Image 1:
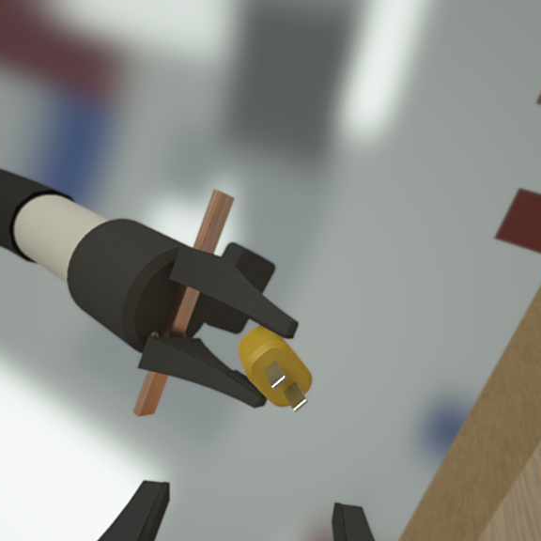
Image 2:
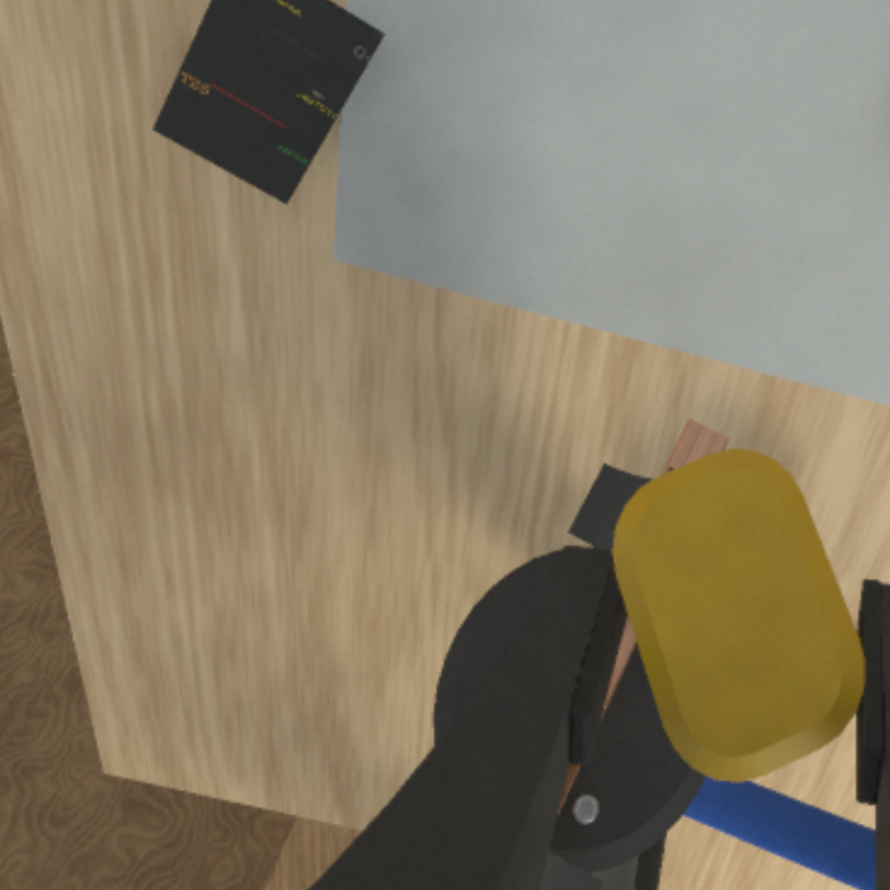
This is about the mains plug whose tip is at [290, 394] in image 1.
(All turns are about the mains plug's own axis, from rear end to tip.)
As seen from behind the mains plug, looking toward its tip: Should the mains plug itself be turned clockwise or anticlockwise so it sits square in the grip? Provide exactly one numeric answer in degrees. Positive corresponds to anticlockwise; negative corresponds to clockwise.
-28
